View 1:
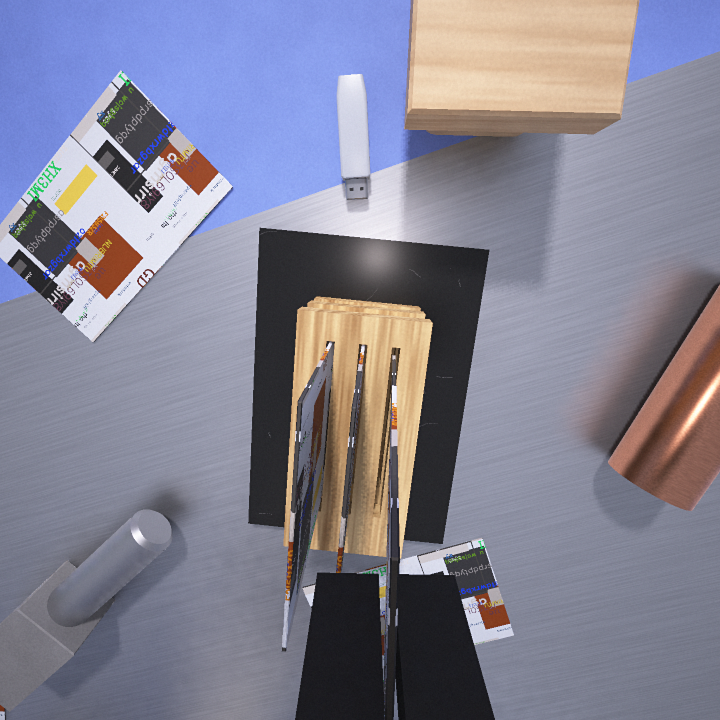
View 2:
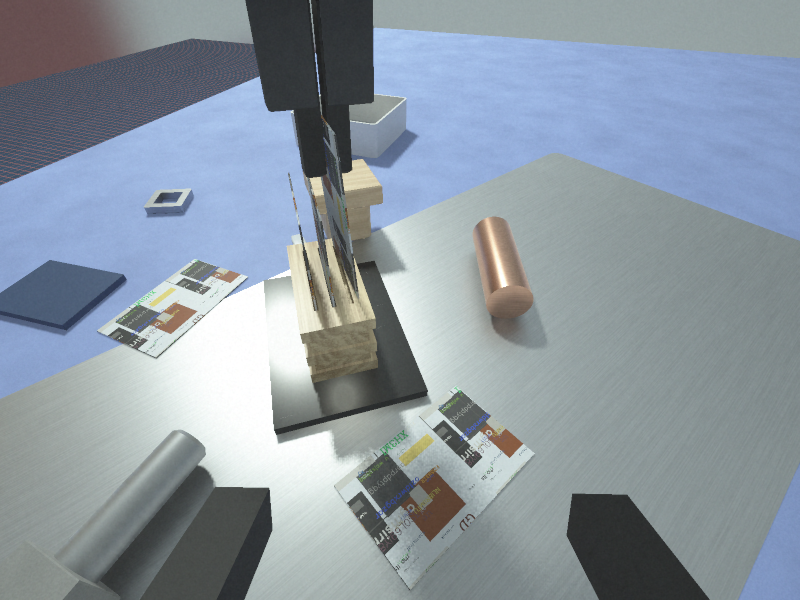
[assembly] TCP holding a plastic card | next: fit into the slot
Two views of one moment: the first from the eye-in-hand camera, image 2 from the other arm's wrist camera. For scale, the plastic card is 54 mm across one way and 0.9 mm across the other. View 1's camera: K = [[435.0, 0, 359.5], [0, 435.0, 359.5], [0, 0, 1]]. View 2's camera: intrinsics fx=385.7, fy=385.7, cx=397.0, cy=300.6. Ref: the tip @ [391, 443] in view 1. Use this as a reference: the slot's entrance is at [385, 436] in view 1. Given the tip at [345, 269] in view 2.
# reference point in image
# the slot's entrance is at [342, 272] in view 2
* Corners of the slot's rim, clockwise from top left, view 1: [391, 347], [400, 348], [380, 517], [372, 517]
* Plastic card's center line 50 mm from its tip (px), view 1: [389, 554]
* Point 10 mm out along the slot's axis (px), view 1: [386, 451]
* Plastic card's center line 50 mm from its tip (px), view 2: [332, 190]
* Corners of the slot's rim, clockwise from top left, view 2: [332, 245], [336, 245], [354, 303], [349, 304]
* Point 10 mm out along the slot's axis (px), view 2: [340, 258]
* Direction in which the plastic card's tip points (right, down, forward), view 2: [0.03, 0.72, 0.70]
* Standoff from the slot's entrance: 2.5 mm
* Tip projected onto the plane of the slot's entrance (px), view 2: [345, 272]
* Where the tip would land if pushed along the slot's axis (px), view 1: [390, 439]
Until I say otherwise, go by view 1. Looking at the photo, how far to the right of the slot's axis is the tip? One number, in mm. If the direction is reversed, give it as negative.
1.5
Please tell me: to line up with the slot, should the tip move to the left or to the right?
Left
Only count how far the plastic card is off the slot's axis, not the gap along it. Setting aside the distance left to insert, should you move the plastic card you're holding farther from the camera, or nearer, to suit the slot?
Nearer
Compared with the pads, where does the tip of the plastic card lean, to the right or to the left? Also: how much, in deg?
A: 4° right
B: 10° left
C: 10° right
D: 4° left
A
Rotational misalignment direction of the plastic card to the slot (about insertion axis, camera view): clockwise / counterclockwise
counterclockwise
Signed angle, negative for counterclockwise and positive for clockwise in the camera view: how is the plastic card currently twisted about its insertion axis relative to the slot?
-5°
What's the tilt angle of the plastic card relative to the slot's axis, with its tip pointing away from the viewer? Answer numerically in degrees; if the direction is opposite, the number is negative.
0
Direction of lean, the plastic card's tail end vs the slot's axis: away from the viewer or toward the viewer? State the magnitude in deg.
0°
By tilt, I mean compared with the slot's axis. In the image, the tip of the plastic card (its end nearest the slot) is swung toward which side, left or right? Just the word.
right
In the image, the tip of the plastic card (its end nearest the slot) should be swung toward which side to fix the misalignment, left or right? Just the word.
left
